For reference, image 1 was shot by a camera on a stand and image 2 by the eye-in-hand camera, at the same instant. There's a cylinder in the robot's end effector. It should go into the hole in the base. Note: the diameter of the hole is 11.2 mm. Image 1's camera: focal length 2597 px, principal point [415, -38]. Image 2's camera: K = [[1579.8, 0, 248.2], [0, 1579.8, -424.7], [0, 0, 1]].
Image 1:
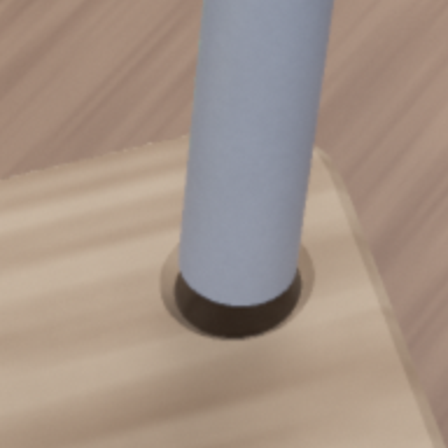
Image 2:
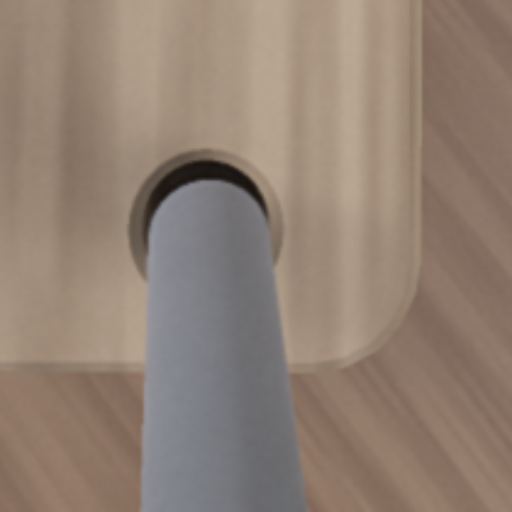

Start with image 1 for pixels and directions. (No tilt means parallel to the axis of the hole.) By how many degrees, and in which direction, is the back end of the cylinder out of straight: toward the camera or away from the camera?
3°, away from the camera

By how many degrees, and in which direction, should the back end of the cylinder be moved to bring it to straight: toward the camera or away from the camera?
3°, toward the camera

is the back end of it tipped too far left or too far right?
right

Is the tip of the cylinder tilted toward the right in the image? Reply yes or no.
no
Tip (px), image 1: [237, 261]
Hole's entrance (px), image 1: [237, 278]
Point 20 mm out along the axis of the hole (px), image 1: [220, 124]
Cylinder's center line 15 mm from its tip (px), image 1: [252, 137]
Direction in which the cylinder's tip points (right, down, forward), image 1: [-0.13, 0.76, 0.64]
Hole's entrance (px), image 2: [206, 229]
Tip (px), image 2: [209, 239]
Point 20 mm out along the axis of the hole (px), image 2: [206, 306]
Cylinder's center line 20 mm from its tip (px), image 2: [215, 363]
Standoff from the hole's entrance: 2.0 mm
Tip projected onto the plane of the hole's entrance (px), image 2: [208, 232]
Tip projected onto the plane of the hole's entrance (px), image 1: [239, 275]
